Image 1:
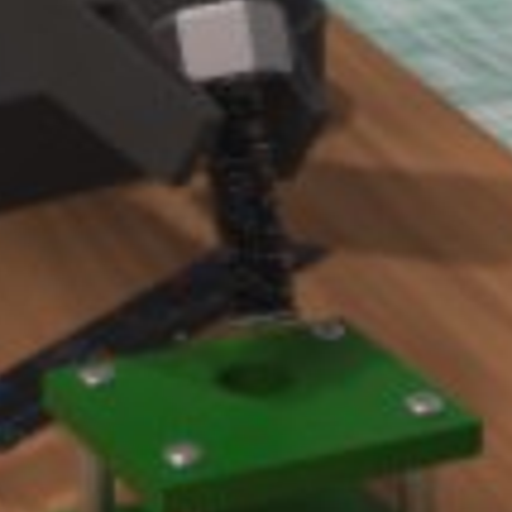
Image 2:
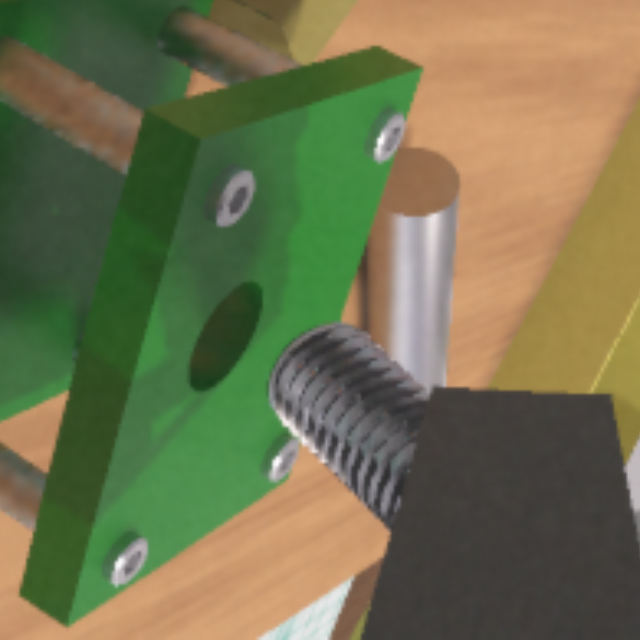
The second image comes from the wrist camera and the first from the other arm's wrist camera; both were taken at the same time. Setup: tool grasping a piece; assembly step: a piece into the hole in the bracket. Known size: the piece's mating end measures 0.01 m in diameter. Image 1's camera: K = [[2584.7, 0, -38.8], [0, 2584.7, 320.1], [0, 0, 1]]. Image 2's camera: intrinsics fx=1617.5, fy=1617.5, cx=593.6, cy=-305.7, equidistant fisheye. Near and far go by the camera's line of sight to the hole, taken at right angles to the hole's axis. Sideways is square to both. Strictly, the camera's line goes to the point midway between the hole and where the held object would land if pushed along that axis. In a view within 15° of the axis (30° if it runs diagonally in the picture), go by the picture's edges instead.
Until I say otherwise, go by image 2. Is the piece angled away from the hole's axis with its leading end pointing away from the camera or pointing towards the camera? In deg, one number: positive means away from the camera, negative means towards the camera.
27
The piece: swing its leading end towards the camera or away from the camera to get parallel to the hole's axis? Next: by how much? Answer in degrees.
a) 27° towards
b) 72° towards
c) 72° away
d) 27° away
a
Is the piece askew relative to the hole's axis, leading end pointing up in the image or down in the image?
Up
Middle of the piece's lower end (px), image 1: (265, 322)
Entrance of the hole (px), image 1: (254, 379)
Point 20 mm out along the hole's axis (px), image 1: (259, 241)
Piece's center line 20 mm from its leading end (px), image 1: (240, 174)
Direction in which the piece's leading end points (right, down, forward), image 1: [0.16, 0.99, -0.07]
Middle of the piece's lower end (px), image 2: (318, 371)
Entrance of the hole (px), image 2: (226, 337)
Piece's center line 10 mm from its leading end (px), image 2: (387, 438)
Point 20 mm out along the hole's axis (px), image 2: (439, 452)
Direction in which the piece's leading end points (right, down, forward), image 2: [-0.63, -0.20, 0.75]
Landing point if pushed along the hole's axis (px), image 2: (232, 324)
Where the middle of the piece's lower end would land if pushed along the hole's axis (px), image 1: (263, 379)
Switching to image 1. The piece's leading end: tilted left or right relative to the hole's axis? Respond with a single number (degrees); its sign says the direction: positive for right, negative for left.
11
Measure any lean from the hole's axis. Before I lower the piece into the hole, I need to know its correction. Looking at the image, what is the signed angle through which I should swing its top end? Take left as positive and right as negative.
-11°
